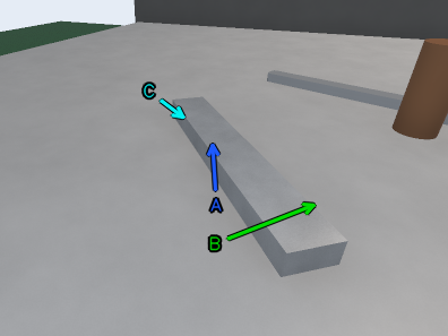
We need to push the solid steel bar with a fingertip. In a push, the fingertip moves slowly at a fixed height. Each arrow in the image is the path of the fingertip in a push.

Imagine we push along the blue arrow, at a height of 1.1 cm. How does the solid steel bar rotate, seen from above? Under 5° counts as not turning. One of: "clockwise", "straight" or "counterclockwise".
straight
